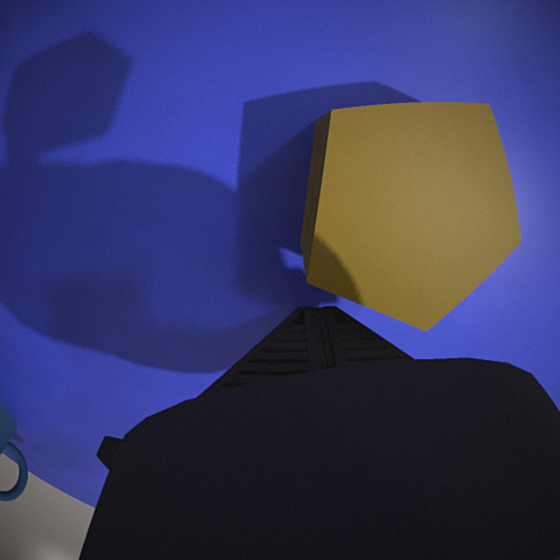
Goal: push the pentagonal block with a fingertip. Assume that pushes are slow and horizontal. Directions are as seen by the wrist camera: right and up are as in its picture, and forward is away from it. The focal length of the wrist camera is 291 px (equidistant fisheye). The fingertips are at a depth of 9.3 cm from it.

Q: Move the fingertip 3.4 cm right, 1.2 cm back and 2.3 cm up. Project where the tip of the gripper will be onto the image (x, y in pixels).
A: (429, 250)

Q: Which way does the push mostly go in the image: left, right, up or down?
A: right

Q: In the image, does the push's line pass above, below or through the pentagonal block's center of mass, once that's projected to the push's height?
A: Below it

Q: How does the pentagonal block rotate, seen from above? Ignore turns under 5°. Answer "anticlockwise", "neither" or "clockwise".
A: anticlockwise

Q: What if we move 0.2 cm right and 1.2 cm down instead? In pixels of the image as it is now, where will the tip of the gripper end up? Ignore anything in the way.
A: (322, 357)

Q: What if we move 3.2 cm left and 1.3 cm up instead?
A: (216, 283)
